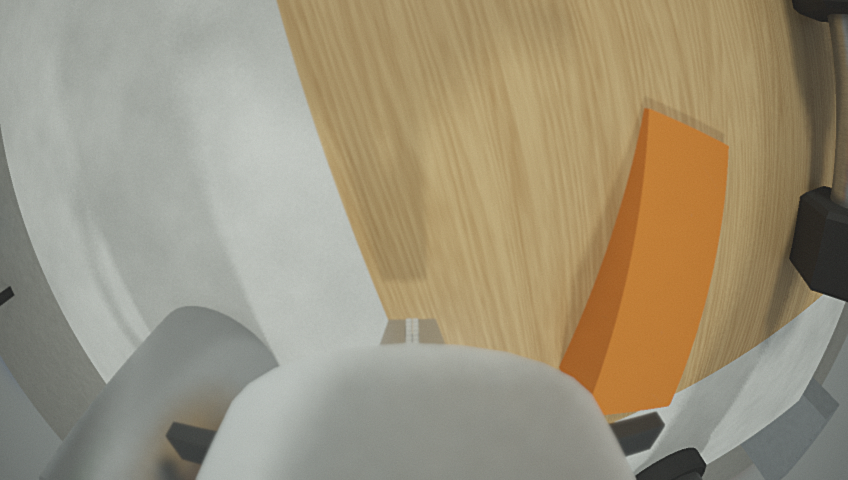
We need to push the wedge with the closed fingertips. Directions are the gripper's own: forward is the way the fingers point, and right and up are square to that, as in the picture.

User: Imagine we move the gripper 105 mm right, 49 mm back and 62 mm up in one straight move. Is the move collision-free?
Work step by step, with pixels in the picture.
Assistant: Path of the gripper's tip: (412, 330) to (810, 199)
Height above the table: 12 mm to 61 mm
Nothing is in the way.
Answer: Yes.
